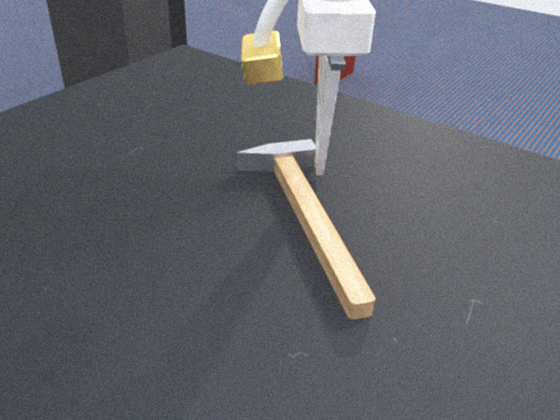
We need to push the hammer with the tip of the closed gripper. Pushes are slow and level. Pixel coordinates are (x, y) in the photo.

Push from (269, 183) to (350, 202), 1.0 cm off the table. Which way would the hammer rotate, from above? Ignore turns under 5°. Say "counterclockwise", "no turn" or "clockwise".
counterclockwise
